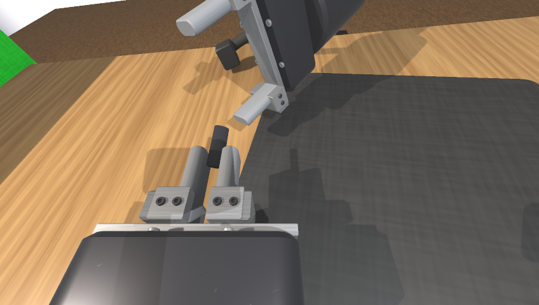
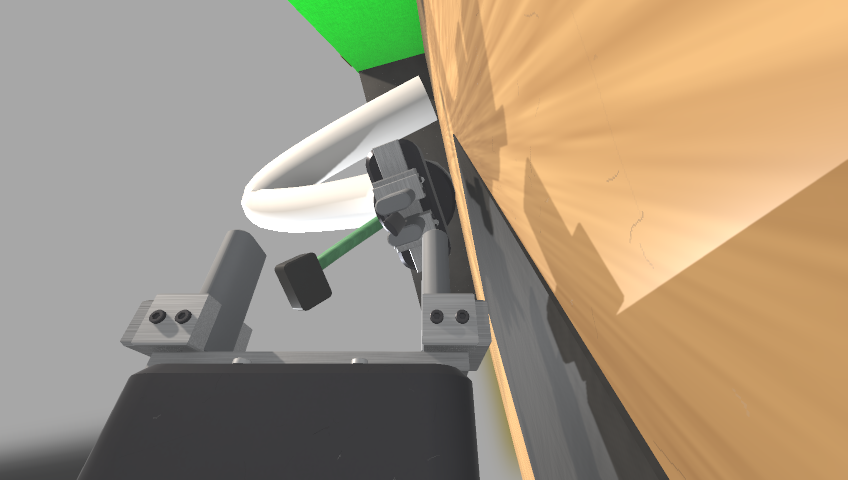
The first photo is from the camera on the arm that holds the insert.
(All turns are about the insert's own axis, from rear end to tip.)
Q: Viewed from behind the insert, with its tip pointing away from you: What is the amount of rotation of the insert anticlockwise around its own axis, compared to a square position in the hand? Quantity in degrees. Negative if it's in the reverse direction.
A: -22
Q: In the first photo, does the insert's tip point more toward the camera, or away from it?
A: away
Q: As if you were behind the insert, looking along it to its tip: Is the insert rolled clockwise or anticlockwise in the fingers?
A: clockwise
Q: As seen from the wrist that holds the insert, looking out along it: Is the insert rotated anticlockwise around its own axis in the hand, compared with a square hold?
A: no
